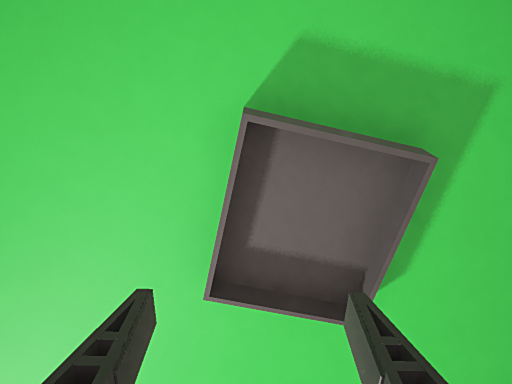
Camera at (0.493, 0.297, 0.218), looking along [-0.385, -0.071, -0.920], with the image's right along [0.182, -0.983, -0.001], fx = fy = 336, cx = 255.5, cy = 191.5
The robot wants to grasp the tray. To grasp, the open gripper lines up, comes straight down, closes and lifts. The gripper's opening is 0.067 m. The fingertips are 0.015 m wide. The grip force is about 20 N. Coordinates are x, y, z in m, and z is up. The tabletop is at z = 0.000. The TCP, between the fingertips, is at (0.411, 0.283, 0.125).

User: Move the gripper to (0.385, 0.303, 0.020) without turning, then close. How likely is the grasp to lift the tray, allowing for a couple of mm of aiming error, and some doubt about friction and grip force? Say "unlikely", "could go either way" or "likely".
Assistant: could go either way
